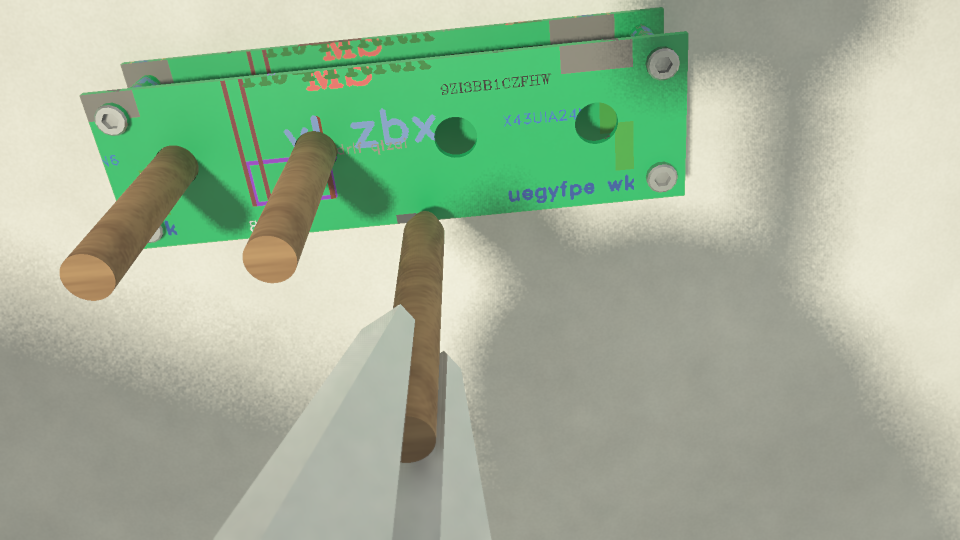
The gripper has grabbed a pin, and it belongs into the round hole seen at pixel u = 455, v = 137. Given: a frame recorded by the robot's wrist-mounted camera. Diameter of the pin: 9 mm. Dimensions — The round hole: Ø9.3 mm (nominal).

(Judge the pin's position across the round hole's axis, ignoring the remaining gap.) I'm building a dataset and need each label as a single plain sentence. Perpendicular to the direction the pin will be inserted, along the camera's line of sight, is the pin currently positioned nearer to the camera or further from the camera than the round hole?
It is positioned further from the camera.

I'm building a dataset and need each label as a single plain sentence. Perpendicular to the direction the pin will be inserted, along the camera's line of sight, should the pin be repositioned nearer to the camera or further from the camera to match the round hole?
It should be repositioned nearer to the camera.

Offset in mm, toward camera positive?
-19.1 mm

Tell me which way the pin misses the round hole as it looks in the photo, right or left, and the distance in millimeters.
Left, 5.6 millimeters

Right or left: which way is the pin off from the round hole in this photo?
It's off to the left.
